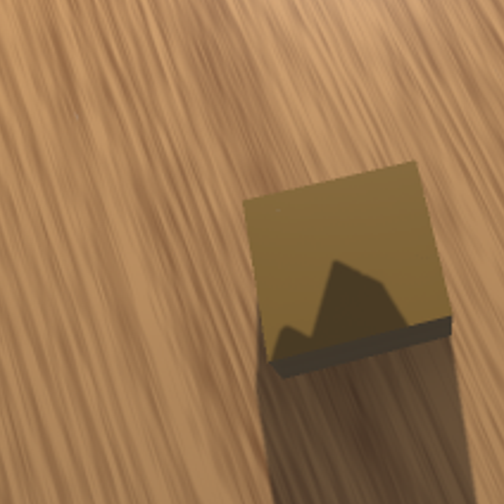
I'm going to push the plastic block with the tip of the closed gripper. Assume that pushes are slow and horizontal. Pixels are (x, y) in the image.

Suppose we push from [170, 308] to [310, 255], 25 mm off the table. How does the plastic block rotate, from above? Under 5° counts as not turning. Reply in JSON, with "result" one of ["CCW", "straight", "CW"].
{"result": "CW"}

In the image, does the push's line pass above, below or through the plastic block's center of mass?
Above it

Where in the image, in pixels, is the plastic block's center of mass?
[349, 270]
